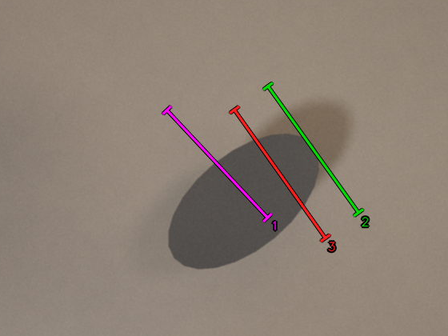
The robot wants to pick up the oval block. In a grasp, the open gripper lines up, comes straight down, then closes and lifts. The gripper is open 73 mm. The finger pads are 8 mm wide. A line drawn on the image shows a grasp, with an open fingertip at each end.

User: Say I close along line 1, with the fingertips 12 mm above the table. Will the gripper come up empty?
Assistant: Yes
